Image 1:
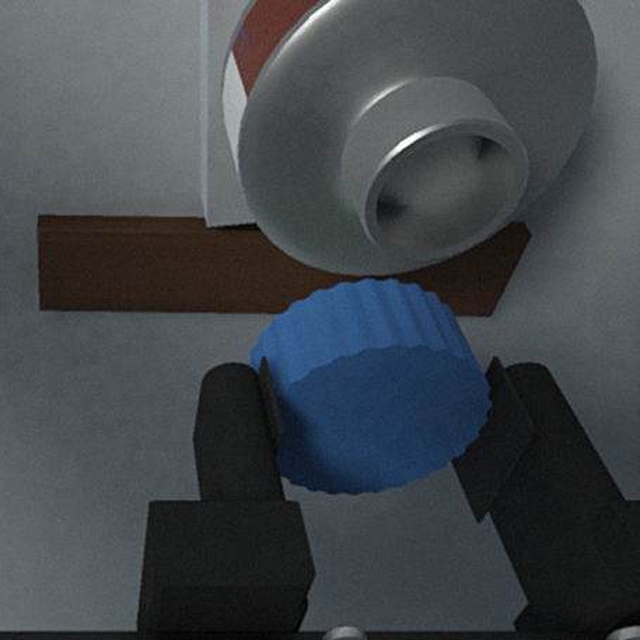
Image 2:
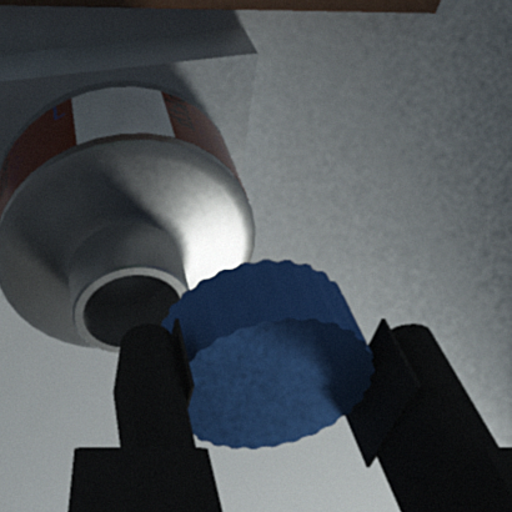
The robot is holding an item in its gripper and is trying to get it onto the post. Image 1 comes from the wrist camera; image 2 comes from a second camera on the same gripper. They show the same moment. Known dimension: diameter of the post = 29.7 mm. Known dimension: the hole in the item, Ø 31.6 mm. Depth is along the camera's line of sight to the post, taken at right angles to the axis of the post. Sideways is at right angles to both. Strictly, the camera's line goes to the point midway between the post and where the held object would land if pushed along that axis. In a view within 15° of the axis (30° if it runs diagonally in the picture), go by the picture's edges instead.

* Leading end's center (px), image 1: (350, 361)
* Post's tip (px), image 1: (443, 196)
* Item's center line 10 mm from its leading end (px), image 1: (363, 401)
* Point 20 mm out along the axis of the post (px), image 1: (481, 259)
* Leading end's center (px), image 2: (250, 331)
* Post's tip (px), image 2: (132, 313)
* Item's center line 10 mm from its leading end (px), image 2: (262, 366)
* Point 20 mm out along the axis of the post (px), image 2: (142, 372)
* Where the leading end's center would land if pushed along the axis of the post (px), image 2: (224, 254)
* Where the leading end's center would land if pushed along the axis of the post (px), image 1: (320, 275)

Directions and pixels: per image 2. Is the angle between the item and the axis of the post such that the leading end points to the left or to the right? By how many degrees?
0°

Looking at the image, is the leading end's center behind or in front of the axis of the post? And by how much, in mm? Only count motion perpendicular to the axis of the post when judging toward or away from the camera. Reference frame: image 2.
10.7 mm in front

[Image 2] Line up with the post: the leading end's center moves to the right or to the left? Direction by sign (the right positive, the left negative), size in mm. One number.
-23.9
